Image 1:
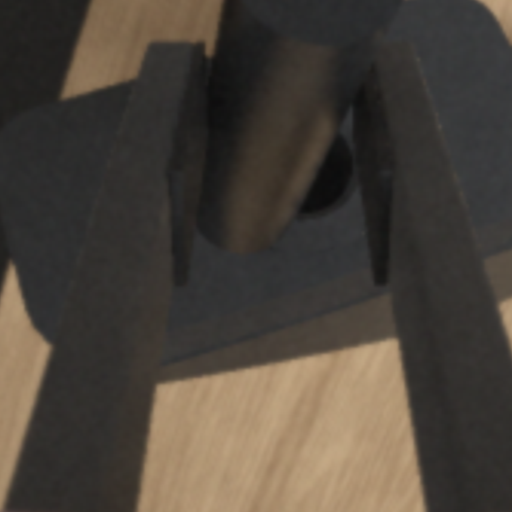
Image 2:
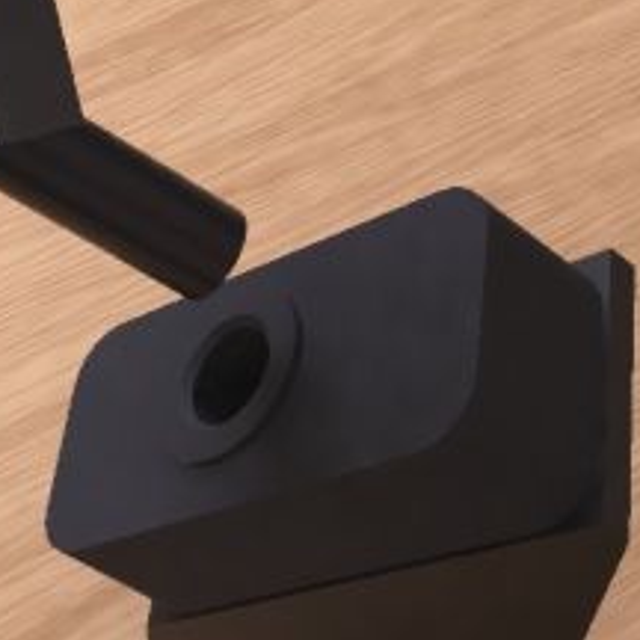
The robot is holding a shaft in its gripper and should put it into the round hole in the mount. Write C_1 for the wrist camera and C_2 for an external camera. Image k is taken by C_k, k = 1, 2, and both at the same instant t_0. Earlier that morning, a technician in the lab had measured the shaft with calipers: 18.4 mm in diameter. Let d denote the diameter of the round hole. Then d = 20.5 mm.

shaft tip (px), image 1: (242, 202)
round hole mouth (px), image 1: (301, 160)
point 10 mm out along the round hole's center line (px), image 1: (303, 143)
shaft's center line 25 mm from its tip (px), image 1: (258, 153)
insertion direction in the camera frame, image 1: [-0.03, 0.45, 0.89]
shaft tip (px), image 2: (213, 254)
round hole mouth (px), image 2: (223, 371)
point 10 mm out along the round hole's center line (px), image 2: (185, 347)
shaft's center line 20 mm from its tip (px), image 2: (124, 202)
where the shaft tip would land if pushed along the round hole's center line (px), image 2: (288, 303)
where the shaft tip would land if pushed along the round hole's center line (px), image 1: (242, 230)
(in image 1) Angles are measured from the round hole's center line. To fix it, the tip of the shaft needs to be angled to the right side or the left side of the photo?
It needs to be angled to the right side.
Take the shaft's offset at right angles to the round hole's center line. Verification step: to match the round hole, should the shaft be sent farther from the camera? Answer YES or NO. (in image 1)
YES
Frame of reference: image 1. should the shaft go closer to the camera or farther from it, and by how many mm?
farther from the camera, 14.9 mm
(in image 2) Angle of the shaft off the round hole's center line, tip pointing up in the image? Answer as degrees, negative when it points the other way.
+3
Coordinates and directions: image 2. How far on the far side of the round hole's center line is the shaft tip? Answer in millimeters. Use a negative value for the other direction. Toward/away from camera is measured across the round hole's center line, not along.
-6.0
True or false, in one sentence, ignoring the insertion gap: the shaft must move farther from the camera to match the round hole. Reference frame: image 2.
True, it must move farther from the camera.
